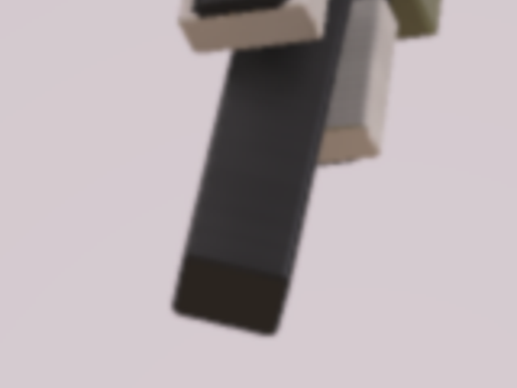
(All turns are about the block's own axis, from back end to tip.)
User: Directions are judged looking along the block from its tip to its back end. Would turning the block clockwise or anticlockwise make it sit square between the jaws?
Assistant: anticlockwise
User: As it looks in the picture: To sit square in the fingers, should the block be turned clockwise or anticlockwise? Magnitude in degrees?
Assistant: 28 degrees anticlockwise
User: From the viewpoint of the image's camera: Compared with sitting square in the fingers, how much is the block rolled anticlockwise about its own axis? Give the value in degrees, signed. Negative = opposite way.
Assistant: -28
